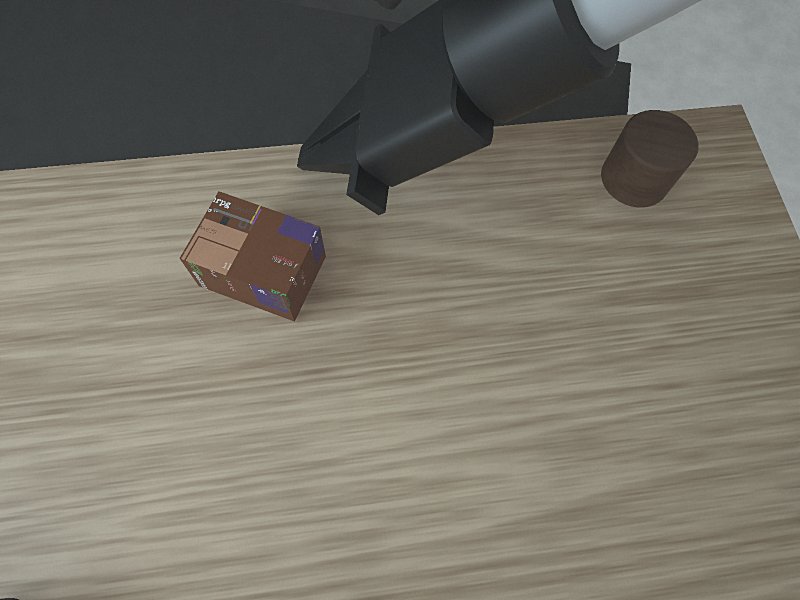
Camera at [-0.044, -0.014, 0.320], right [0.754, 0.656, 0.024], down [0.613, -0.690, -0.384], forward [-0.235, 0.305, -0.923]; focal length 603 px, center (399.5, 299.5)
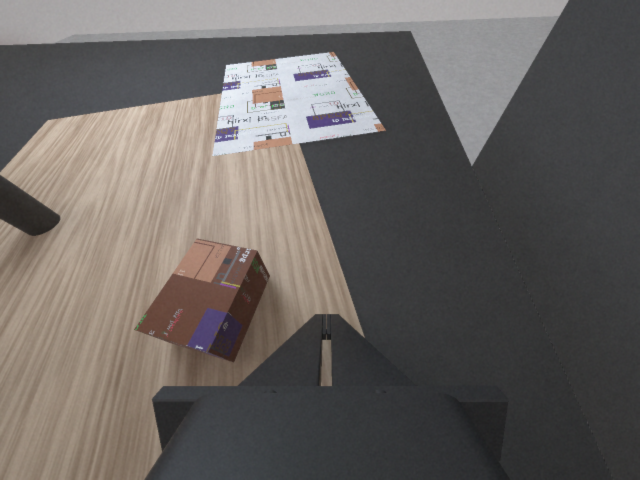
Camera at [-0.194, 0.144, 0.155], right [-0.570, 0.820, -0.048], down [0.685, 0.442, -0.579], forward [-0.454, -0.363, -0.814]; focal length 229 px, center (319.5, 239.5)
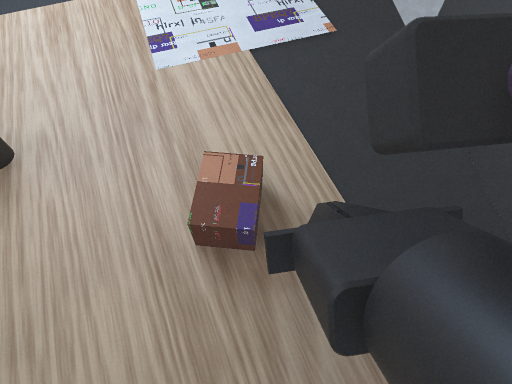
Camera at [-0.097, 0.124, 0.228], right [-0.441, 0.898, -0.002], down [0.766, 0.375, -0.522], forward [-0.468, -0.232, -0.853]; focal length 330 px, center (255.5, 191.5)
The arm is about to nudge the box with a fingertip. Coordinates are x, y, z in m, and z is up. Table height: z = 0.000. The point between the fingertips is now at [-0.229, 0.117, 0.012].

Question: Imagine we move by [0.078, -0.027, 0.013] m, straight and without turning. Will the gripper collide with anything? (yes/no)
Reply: no

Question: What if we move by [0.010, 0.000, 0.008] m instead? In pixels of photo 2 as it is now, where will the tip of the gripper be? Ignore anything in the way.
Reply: [317, 326]

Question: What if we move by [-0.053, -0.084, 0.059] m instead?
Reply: [262, 147]
